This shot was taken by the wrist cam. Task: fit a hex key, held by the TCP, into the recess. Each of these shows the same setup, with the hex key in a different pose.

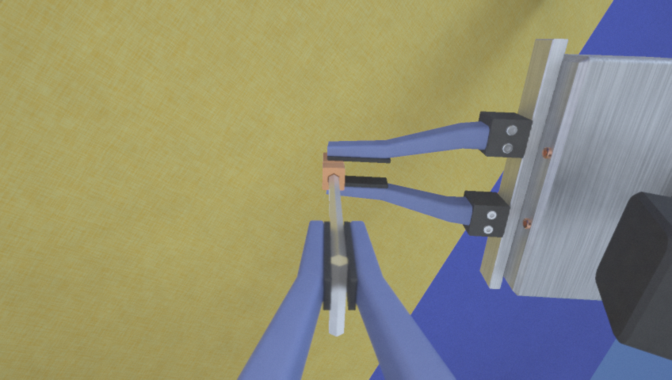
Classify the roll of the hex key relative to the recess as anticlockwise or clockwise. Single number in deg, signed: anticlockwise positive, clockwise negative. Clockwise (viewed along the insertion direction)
0
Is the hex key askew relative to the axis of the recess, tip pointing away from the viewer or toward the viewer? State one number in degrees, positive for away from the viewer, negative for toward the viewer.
0
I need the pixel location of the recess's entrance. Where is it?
(333, 179)
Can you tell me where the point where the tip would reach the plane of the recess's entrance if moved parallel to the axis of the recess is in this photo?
(333, 179)

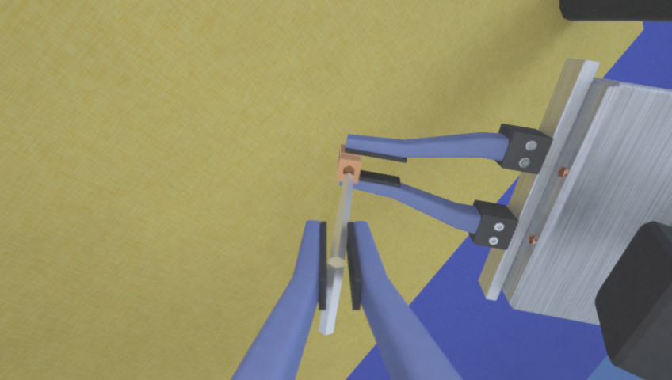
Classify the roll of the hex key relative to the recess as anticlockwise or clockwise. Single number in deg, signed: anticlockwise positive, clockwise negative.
+1
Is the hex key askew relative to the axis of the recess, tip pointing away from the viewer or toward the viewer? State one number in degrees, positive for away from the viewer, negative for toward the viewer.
-1
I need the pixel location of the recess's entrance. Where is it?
(348, 171)
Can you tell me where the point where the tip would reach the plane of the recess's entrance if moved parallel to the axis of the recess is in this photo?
(348, 174)
